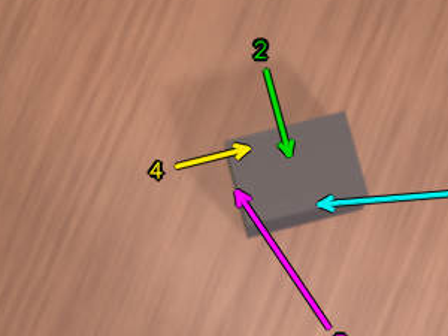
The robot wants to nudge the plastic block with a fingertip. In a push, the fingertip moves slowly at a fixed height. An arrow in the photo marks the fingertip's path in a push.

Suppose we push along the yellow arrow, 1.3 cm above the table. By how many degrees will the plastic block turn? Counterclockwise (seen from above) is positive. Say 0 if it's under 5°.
-25
